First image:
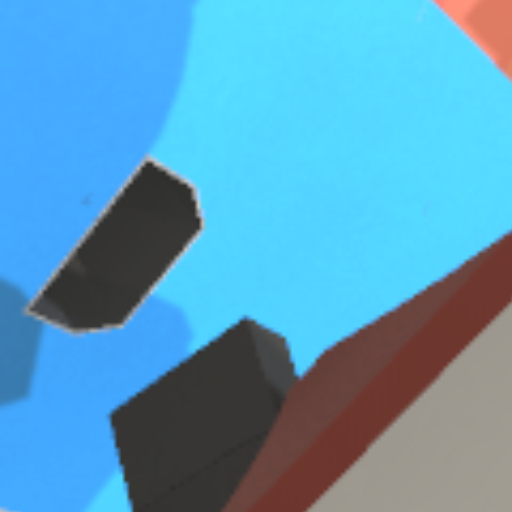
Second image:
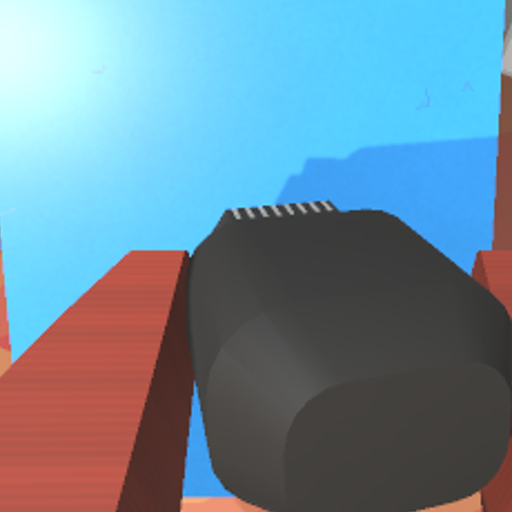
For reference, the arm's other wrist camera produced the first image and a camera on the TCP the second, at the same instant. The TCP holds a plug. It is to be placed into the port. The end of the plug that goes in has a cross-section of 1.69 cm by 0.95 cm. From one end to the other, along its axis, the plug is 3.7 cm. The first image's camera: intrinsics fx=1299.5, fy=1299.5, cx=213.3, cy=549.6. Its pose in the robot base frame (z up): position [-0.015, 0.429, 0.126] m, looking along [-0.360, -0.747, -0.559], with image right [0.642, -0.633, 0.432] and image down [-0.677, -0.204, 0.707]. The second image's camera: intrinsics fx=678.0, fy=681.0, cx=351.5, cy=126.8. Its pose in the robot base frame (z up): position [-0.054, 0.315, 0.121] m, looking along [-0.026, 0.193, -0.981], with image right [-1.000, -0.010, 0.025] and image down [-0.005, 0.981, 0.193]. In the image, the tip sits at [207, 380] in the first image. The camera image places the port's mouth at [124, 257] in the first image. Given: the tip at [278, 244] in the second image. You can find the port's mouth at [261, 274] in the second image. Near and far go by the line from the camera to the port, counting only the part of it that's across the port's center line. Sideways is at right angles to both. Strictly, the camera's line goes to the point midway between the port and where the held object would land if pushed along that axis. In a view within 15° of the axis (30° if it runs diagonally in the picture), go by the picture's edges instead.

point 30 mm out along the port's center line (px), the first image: [276, 481]
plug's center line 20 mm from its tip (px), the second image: [327, 321]
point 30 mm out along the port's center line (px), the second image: [226, 413]
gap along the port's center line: 10 mm
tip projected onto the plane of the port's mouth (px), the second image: [285, 215]
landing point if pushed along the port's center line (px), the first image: [162, 313]

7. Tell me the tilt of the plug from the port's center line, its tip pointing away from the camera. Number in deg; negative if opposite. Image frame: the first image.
-6.6

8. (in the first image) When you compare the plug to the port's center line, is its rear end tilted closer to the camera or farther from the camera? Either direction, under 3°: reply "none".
farther

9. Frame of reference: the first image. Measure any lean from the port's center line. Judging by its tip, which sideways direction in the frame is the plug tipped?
Right

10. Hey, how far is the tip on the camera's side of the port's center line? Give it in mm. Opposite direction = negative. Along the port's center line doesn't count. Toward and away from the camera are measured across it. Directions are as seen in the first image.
-9
